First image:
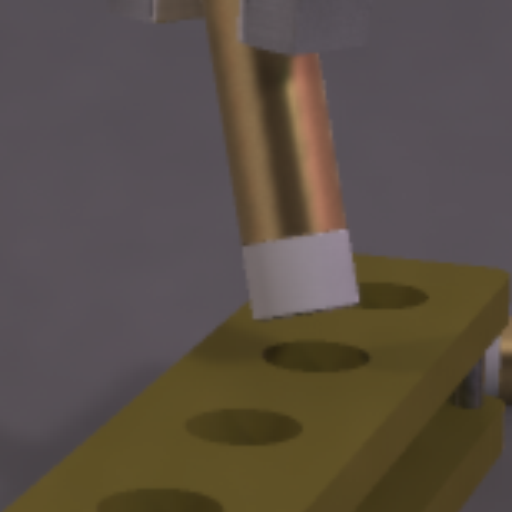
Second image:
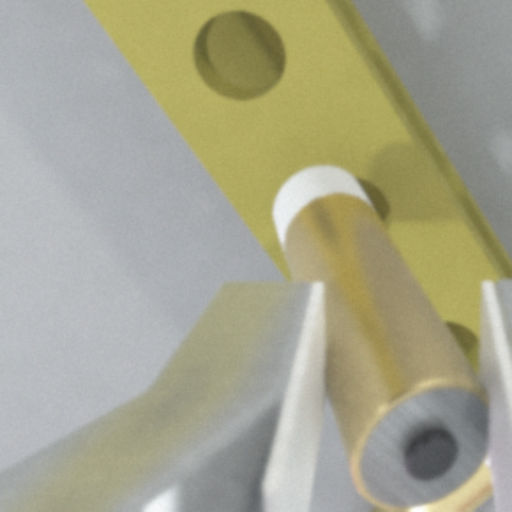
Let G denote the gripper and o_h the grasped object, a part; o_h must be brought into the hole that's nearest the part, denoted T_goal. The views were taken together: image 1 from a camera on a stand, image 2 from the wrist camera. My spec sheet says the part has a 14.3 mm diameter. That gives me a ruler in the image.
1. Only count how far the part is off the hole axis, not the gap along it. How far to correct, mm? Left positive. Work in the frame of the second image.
-5 mm
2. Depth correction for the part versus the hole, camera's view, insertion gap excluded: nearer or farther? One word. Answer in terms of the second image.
farther
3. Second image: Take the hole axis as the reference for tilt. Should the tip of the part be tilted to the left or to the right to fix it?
The tip should be tilted to the right.
